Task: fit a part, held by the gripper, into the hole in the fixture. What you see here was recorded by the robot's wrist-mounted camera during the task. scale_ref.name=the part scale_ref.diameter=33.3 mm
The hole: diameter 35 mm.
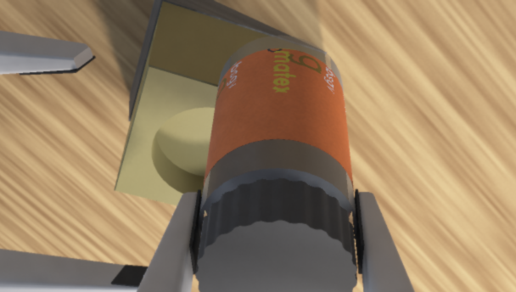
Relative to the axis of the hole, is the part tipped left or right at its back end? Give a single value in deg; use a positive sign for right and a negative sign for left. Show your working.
Leading end at [280, 87]
50 mm back along its center line: [278, 212]
If it were straight, that would be at [286, 212]
The difference has a component of 8.0 px left
At about 4.61 px/mm, that's 8.0 / 4.61 = 1.7 mm
Its back end leans asin(1.7 / 50) = 2° that way, so its leading end points right
Final answer: -2

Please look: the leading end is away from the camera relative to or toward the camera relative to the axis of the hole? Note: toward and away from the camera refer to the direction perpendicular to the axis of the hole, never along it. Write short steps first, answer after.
Leading end at [280, 87], hole at [210, 156]
Gap along the axis ≈ 4.6 mm
Pushed straight in, it lands at [280, 78]
Its miss has a component of 80.2 px toward the camera
Scale that way ≈ 2.88 px/mm
Offset = 80.2 / 2.88 = 27.8 mm
Final answer: Toward

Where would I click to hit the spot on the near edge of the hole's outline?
[210, 107]

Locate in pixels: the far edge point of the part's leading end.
[277, 131]

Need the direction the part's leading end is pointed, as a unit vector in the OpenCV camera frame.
[0.00, -0.66, 0.75]
